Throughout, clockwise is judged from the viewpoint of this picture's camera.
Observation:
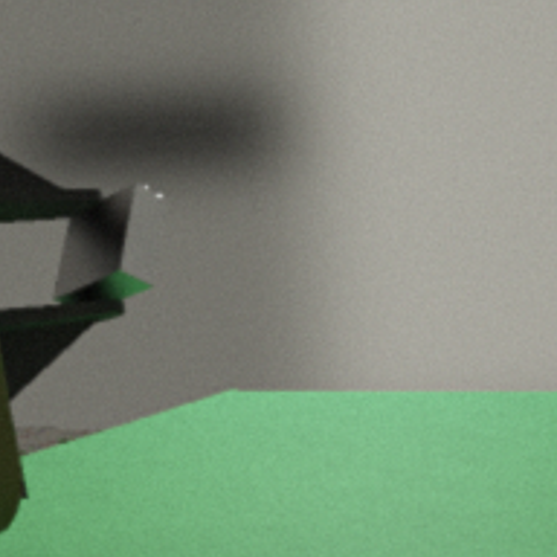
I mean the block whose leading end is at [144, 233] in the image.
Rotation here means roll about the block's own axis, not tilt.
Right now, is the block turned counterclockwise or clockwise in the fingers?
Clockwise
